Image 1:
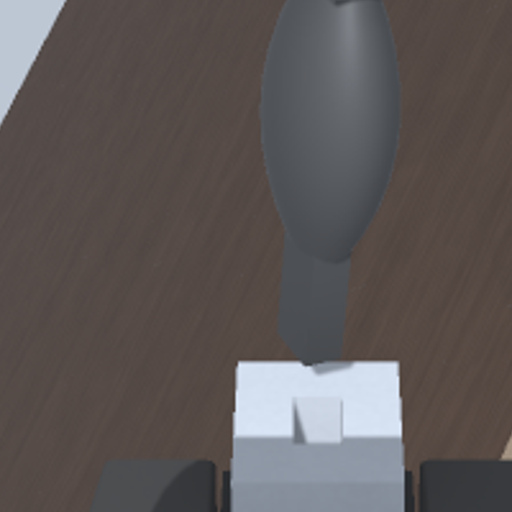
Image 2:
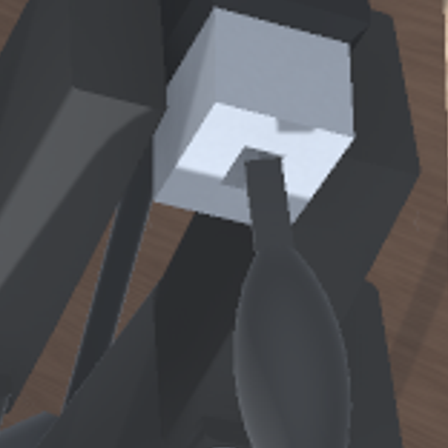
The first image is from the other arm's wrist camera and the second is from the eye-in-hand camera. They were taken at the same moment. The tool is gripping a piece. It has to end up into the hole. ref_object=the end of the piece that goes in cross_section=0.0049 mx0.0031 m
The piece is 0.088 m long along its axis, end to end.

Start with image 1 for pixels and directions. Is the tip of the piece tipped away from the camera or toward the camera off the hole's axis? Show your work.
If it were straight, the piece would be seen about 54° from end-on
It's seen about 56° from end-on
Its back end leans 56 - 54 = 2° away from the camera, so its tip points toward the camera
Final answer: toward
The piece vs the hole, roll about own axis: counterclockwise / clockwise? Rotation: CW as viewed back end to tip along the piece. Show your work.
Across its tip, its midline runs from [290, 350] to [326, 343]
Matched to the hole, that would run from [288, 345] to [328, 348]
So it's rolled about 26° counterclockwise
Final answer: counterclockwise
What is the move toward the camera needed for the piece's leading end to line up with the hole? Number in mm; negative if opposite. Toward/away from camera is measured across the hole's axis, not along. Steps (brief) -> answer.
Image 1: tip at [308, 346], hole at [317, 420]
Image 2: tip at [264, 176], hole at [252, 170]
Let g be the gap along the axis, d the offset away from image 1's camera, and s the offset to the right in image 1
s ≈ -0.7 mm
In image 1 it looks 5.5 mm out along the axis: 0.78 g + 0.62 d = 5.5
In image 2 it looks 0.6 mm out along the axis: 0.78 g - 0.57 d + 0.25 s = 0.6
Solving: g = 3.9 mm, d = 4.0 mm
Final answer: 4.0
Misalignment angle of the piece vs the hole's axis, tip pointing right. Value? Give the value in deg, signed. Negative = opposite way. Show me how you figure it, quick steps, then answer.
Tip at [308, 346]
20 mm back along its center line: [329, 112]
If it were straight, that would be at [307, 117]
The difference has a component of 21.5 px right
At about 14.14 px/mm, that's 21.5 / 14.14 = 1.5 mm
Its back end leans asin(1.5 / 20) = 4° that way, so its tip points left
Final answer: -4
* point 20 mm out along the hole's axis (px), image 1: [317, 194]
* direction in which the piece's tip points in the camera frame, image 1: [-0.08, 0.87, 0.48]
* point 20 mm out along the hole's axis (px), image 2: [256, 365]
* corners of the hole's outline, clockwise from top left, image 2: [244, 146], [285, 156], [259, 193], [219, 183]
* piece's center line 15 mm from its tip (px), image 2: [284, 323]
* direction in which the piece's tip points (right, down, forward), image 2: [-0.13, -0.80, 0.58]
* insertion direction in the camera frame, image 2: [-0.04, -0.81, 0.58]
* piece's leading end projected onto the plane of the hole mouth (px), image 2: [263, 140]
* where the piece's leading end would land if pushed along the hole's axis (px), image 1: [308, 387]
